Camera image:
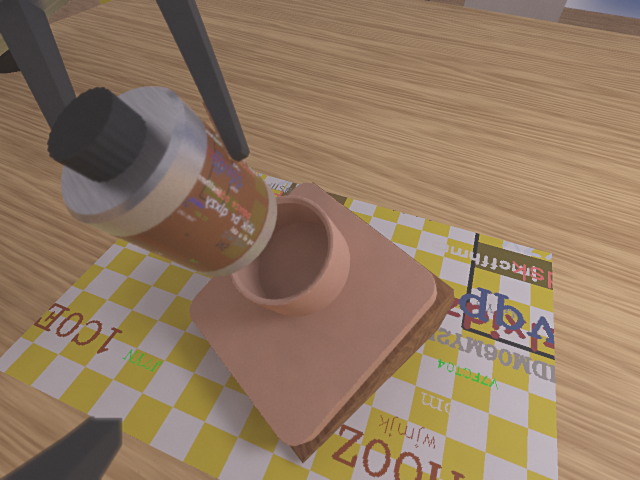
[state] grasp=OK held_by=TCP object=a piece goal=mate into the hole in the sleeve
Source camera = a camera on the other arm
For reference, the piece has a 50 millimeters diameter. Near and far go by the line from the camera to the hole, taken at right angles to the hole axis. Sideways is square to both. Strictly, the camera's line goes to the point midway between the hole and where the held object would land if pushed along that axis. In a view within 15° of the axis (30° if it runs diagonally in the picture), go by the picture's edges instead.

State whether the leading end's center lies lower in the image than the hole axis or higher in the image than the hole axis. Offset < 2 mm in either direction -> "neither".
lower
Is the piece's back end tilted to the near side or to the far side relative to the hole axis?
far side
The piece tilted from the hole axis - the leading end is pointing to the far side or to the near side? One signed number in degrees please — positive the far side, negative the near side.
-3
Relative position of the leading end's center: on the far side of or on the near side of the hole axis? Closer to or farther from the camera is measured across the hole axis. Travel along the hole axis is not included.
far side
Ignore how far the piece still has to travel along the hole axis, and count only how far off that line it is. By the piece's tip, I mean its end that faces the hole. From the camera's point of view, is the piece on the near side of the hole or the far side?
The far side.
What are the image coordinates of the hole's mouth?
[278, 247]
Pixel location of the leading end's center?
[229, 224]
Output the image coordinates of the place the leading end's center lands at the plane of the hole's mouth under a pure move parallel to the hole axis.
[263, 248]
